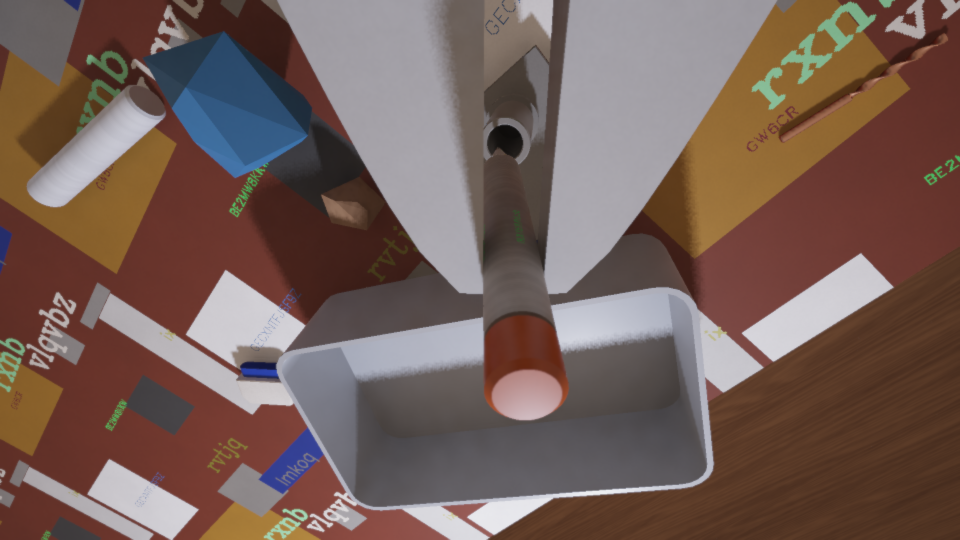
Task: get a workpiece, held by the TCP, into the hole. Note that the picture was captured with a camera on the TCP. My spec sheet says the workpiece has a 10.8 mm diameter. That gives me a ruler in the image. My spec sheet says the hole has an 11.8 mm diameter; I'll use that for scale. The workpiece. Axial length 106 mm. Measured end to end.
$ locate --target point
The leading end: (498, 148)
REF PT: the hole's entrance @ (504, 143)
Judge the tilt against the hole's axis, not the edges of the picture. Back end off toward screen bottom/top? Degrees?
Toward screen bottom, 3°
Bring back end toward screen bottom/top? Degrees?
Toward screen top, 3°
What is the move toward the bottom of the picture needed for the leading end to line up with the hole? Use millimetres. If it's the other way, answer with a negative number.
-1.1
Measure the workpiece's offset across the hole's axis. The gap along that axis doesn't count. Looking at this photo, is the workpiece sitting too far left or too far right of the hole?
It's sitting too far left.
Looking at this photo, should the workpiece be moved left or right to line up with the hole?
It should be moved right.
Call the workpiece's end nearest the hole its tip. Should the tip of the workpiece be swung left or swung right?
It should be swung right.
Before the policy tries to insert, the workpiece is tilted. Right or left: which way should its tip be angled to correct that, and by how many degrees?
Right, 7 degrees
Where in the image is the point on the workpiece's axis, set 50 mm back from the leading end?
(505, 212)
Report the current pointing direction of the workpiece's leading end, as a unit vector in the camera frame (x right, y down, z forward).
[0.00, -0.51, 0.86]
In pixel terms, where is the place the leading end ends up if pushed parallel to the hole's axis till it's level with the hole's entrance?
(499, 146)
